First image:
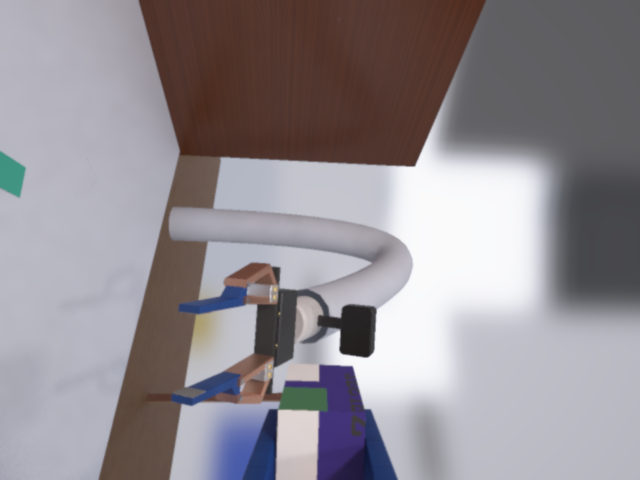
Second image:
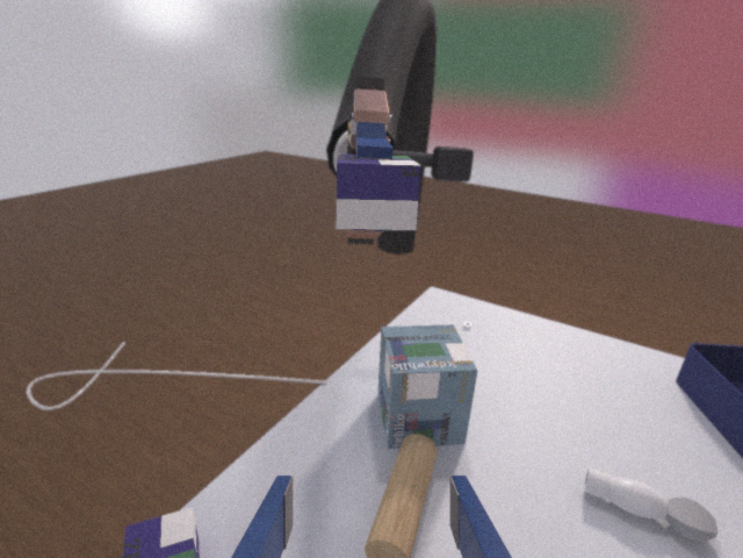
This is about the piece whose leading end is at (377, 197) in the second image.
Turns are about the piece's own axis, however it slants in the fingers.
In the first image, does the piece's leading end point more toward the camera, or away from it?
Away
